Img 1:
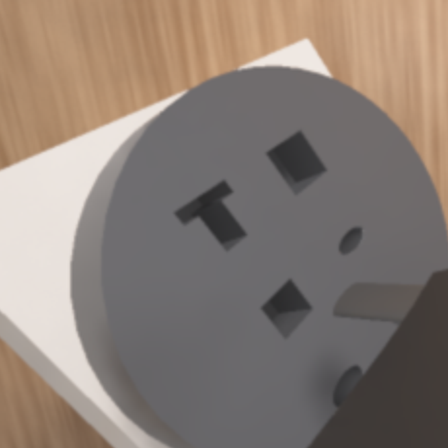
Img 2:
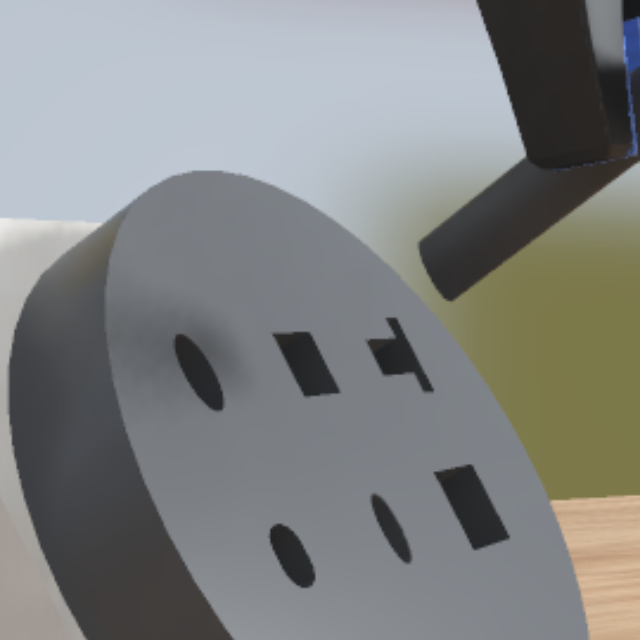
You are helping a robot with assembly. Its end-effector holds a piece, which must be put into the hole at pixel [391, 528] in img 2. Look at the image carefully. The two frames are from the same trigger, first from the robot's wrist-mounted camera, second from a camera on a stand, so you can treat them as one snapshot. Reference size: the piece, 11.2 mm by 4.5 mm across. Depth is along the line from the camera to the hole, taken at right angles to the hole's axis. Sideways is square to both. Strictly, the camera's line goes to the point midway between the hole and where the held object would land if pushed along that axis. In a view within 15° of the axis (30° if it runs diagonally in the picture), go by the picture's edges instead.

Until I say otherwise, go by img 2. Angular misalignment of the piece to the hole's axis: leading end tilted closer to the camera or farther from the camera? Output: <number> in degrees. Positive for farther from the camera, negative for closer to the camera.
10

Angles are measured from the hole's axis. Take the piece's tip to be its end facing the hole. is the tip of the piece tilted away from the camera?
yes

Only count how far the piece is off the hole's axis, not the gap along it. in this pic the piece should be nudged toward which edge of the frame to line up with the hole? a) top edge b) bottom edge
b

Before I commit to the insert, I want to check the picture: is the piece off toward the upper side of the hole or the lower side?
It's off toward the upper side in the picture.

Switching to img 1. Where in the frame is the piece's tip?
(346, 298)

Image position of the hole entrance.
(351, 240)

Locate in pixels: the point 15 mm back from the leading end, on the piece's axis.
(394, 301)

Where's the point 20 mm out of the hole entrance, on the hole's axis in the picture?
(395, 229)

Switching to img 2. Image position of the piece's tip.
(433, 272)

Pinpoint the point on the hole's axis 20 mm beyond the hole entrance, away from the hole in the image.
(487, 472)

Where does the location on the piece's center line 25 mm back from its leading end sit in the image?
(545, 186)

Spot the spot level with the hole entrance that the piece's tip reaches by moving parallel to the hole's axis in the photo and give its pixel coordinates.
(307, 356)

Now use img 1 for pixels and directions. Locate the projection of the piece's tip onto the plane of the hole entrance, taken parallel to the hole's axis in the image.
(282, 308)

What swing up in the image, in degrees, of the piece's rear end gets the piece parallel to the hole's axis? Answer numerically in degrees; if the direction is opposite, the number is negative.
9

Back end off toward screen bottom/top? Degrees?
Toward screen bottom, 9°
